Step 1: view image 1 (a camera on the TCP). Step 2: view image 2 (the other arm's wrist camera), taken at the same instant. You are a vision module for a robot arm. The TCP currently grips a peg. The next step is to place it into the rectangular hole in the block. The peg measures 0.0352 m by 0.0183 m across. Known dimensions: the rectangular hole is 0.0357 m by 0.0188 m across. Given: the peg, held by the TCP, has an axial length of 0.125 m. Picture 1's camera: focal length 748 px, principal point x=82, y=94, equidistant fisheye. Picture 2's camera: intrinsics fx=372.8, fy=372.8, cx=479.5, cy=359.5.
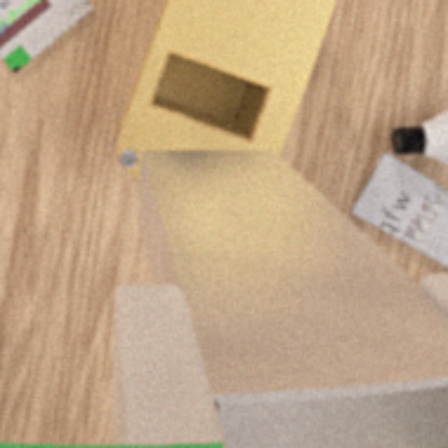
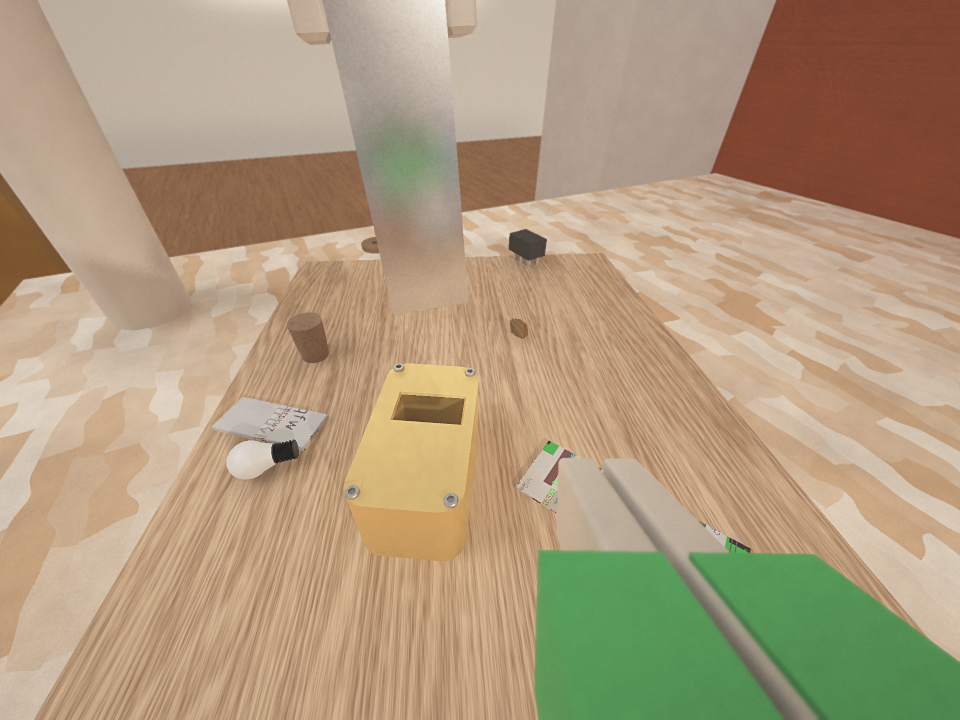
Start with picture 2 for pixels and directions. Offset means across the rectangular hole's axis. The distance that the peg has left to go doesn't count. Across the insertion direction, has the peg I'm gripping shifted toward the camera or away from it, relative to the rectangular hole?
It has shifted away from the camera.
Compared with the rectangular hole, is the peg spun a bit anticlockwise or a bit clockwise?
anticlockwise
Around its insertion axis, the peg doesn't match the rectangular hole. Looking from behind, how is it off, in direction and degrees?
Counter-clockwise by 19.2°
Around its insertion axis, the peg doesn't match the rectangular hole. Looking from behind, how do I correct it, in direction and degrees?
Clockwise by 19.2°
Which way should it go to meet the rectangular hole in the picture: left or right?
Left
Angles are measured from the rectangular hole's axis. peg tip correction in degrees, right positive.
-3.5
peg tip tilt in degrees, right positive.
3.5
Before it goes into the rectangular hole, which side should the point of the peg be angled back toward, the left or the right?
It should be angled back toward the left.
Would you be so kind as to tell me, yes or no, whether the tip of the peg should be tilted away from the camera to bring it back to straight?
Yes
